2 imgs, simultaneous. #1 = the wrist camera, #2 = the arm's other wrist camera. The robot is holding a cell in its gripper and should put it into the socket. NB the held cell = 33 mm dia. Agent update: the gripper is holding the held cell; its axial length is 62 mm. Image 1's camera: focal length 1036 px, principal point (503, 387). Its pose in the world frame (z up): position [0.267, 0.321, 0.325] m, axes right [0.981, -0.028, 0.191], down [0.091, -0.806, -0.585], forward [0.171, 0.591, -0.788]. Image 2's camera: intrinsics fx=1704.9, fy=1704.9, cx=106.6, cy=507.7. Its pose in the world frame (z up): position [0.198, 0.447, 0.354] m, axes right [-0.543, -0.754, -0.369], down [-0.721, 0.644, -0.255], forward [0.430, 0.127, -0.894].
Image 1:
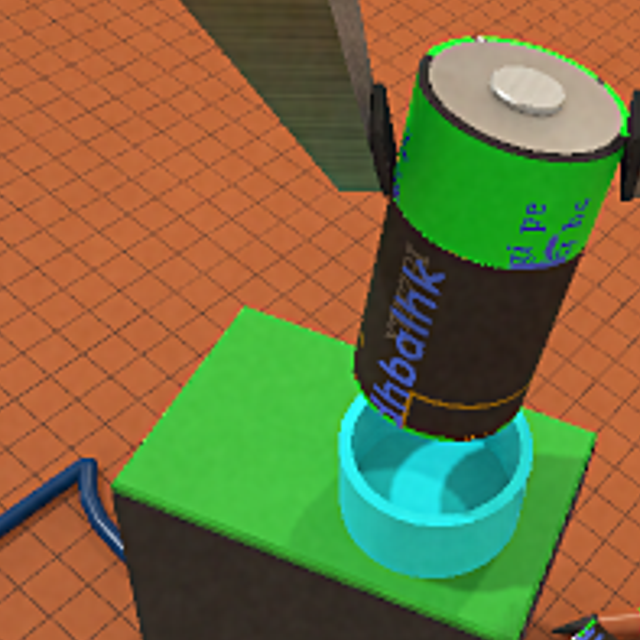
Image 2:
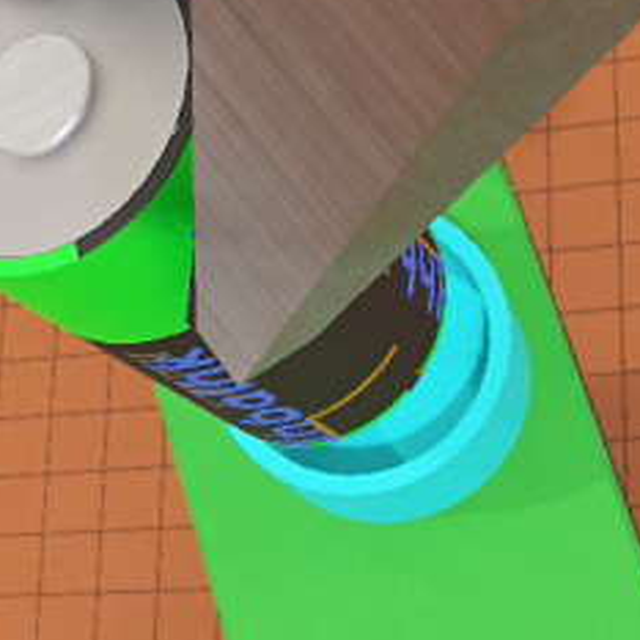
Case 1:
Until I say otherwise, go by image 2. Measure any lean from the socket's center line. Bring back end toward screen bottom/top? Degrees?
Toward screen bottom, 3.3°
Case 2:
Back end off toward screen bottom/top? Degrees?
Toward screen top, 3.3°
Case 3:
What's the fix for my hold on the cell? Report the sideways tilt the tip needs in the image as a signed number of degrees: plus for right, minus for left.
-9.9°
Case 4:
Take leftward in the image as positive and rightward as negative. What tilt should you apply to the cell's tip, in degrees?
9.9°
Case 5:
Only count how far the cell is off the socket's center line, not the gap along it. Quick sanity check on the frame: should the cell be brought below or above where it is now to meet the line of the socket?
Above
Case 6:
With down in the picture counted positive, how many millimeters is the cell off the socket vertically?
1.4 mm
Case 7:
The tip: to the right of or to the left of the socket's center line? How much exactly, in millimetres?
Left, 0.6 mm
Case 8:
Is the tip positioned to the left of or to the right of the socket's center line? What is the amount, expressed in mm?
Left, 0.6 mm
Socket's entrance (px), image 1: (437, 442)
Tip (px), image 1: (439, 376)
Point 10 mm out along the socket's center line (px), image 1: (440, 412)
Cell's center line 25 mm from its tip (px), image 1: (470, 276)
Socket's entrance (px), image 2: (355, 345)
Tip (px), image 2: (315, 313)
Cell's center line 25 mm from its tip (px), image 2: (221, 240)
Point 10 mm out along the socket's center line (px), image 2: (338, 324)
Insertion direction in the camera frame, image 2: [0.35, 0.18, 0.92]
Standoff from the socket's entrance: 19.6 mm
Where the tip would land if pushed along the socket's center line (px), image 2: (351, 356)
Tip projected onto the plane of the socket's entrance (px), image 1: (433, 436)
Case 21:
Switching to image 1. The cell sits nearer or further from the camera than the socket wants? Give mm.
Further, 1.2 mm.
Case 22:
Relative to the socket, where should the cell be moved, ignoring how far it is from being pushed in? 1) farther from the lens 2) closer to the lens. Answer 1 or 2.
2
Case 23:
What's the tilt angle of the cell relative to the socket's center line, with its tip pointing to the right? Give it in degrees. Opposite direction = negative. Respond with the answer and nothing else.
-8.2
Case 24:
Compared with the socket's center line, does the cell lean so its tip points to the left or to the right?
Left
